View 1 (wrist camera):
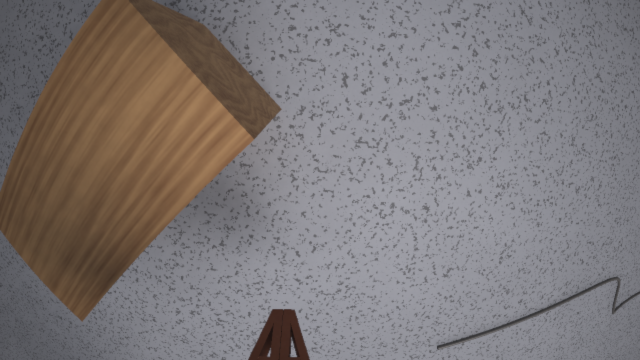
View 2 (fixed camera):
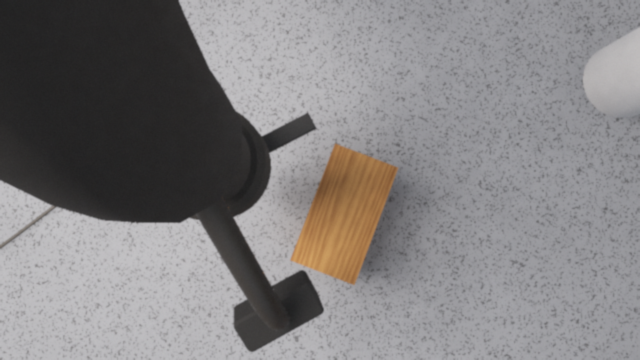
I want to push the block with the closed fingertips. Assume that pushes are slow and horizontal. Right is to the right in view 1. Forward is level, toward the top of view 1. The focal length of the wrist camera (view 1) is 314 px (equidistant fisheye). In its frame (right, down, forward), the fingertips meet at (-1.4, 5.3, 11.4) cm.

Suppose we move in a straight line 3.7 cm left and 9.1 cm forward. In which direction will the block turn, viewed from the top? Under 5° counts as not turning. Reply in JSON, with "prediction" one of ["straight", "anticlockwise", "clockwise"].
{"prediction": "anticlockwise"}

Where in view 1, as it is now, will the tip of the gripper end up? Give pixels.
(157, 76)
